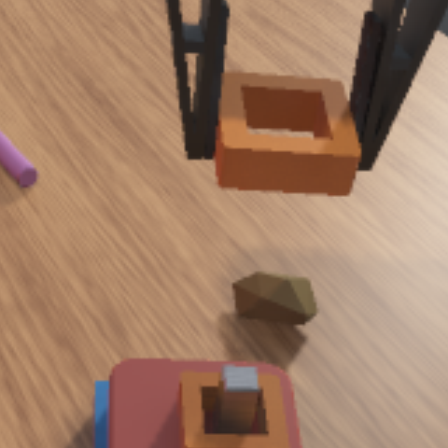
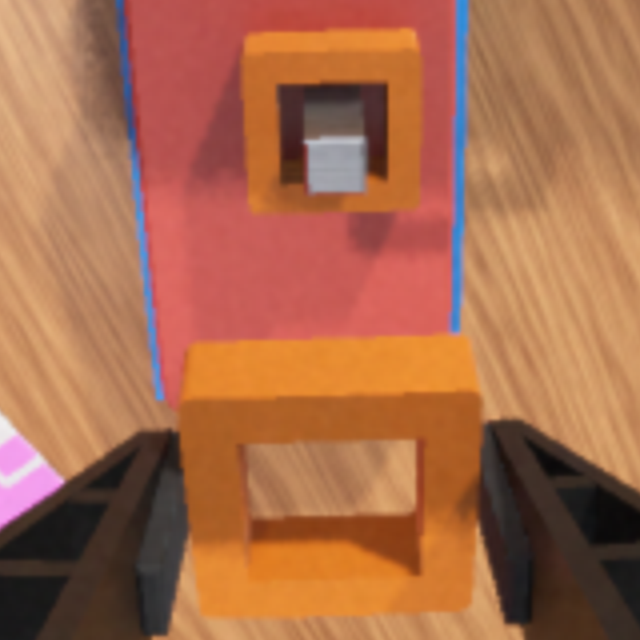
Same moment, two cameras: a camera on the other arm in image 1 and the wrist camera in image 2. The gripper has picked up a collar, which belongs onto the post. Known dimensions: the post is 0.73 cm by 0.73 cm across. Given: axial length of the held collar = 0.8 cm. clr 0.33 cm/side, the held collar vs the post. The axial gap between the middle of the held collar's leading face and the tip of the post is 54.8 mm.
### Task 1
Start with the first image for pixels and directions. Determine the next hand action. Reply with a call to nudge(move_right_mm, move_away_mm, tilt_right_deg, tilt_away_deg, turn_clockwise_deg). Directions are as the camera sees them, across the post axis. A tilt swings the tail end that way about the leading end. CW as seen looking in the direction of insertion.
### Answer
nudge(1.4, 0.2, 0, 0, 0)
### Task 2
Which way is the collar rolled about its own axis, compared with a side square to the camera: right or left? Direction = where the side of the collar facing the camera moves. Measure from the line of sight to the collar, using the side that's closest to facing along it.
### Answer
right
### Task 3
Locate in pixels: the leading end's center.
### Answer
[277, 153]
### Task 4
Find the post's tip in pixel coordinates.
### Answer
[240, 377]
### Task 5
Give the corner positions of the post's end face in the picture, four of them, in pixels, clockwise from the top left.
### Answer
[224, 365], [254, 366], [256, 388], [227, 387]
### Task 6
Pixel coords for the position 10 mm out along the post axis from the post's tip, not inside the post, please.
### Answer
[247, 342]
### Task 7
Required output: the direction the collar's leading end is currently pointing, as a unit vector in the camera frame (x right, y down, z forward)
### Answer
[-0.13, 0.64, 0.75]
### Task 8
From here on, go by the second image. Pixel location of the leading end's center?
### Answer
[331, 451]
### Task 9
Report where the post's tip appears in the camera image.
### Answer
[334, 168]
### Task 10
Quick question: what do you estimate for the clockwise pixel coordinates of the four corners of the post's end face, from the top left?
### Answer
[307, 145], [360, 143], [361, 191], [309, 193]
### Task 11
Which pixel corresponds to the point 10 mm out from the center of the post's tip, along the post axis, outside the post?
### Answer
[336, 206]
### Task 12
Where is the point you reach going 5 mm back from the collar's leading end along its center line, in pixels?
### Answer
[332, 489]
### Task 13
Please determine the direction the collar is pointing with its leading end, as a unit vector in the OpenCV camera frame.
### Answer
[-0.01, -0.44, 0.90]
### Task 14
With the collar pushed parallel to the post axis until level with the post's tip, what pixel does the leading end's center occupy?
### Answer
[322, 168]
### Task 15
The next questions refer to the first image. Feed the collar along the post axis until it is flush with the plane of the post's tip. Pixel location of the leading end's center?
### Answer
[233, 376]
